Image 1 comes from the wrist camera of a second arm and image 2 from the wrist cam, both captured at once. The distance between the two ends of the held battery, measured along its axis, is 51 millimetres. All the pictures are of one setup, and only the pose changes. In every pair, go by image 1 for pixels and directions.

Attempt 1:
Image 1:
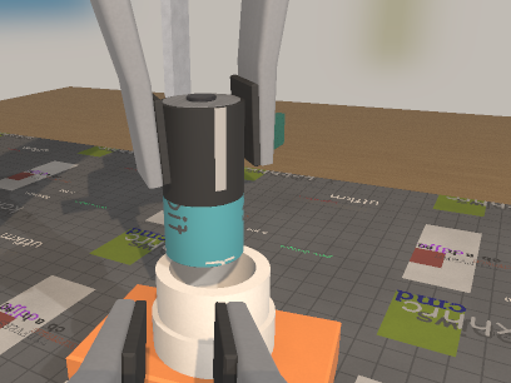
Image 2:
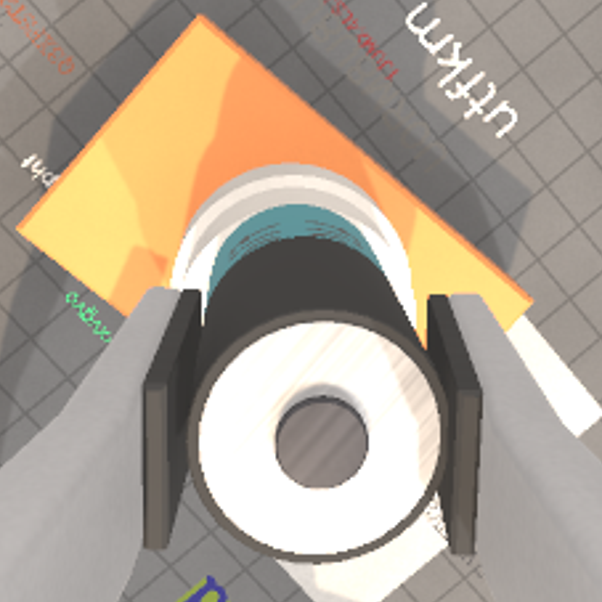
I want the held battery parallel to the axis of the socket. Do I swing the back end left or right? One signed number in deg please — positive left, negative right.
0
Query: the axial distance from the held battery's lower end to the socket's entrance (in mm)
3 mm

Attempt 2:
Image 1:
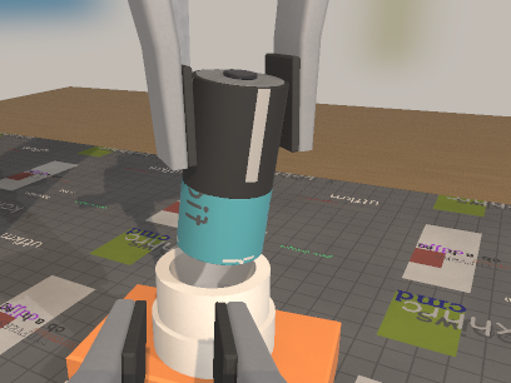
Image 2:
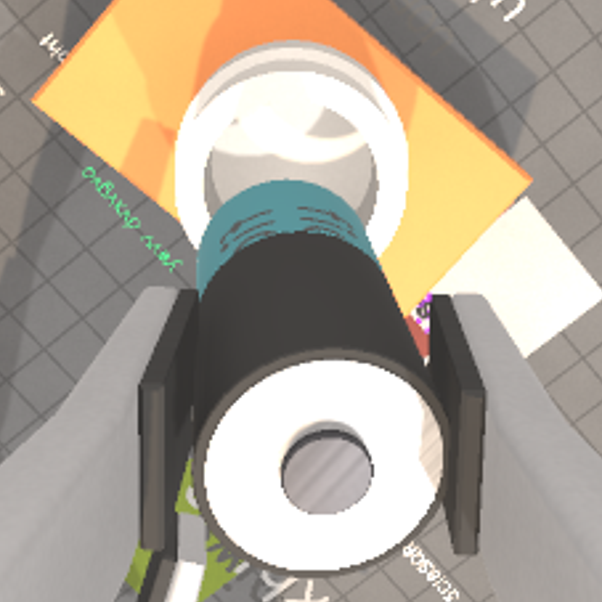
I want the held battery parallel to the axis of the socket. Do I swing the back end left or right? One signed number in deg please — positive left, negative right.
+7
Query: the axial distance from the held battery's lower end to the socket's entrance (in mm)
12 mm

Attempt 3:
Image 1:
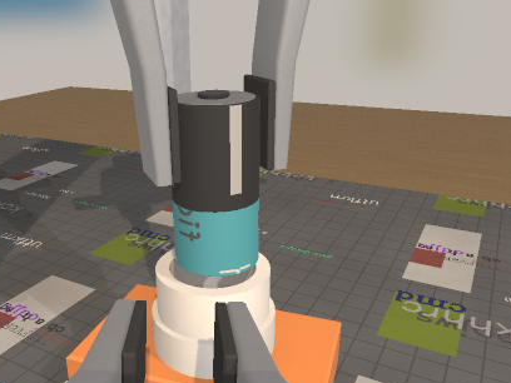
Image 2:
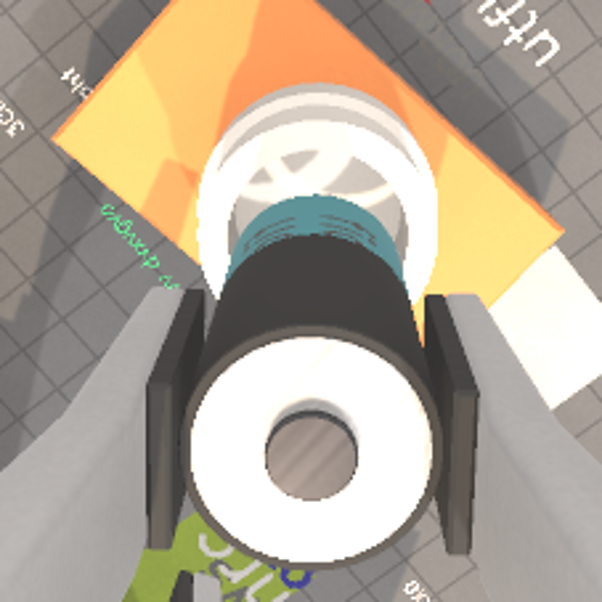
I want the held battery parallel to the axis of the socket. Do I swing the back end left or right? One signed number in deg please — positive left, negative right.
0
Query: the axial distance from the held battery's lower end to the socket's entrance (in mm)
5 mm
